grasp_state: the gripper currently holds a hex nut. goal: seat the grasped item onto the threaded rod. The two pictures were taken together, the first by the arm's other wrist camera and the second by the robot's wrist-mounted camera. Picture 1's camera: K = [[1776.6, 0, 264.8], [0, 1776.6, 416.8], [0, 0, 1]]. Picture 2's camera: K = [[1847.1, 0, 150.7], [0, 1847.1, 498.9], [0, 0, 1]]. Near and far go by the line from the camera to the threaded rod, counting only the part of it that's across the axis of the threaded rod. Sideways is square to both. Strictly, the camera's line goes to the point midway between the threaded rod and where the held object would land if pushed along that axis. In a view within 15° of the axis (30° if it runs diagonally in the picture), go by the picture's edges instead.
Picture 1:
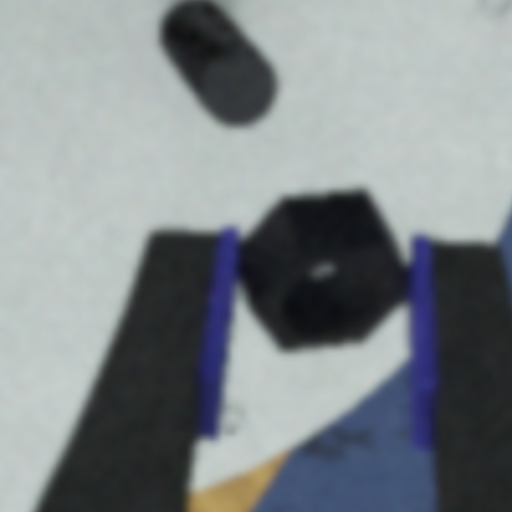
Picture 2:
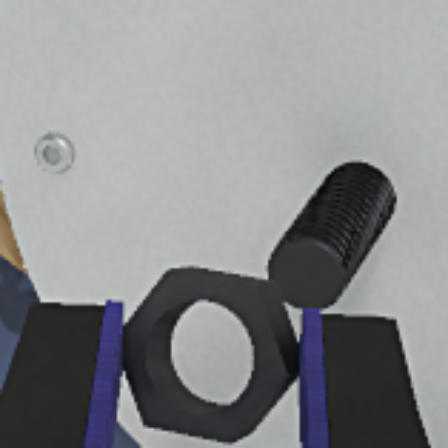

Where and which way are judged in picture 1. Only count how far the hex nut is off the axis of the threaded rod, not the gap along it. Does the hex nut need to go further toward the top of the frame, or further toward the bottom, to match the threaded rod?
Further toward the top
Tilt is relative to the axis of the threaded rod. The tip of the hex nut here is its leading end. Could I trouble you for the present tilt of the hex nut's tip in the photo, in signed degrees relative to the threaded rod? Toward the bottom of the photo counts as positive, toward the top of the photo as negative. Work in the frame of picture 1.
-24°
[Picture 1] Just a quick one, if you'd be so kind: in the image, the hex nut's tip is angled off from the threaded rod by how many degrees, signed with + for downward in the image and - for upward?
-24°
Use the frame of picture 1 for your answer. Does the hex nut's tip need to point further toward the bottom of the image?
Yes
